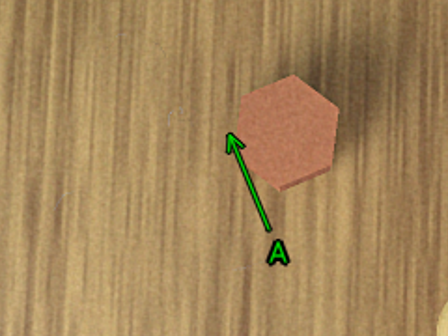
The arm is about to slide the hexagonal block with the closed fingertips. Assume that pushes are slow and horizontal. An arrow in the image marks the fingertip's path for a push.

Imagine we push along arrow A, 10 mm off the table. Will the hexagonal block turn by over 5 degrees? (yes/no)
yes
